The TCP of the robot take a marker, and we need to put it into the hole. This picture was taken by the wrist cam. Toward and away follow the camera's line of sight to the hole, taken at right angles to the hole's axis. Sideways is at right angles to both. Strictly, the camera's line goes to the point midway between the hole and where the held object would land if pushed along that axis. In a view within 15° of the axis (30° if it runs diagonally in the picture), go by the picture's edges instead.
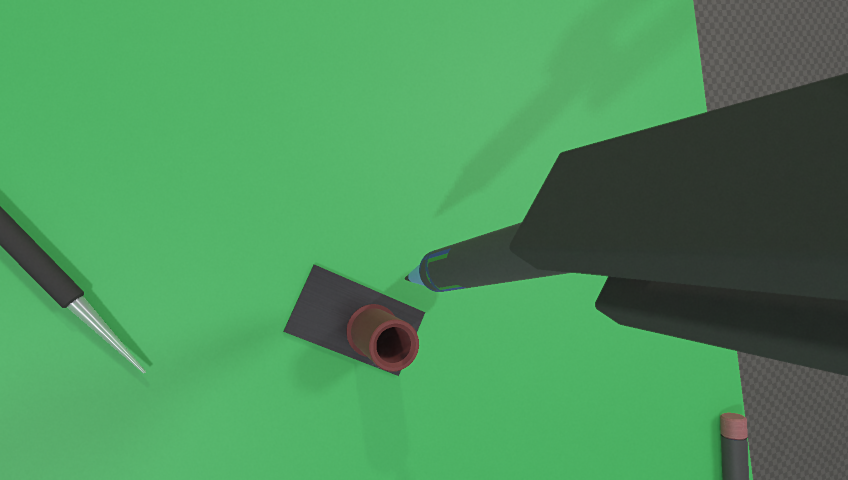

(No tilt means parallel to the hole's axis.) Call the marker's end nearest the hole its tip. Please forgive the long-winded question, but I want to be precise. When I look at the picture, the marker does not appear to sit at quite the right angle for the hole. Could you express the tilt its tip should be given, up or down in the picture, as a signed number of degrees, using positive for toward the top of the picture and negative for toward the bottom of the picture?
+10°

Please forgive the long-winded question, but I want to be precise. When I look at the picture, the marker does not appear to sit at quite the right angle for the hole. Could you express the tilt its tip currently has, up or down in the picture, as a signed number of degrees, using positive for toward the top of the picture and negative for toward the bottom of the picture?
-10°

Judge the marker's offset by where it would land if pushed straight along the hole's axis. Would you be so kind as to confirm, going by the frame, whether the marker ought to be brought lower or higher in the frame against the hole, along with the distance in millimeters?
Lower, 26.3 mm

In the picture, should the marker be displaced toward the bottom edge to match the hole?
Yes
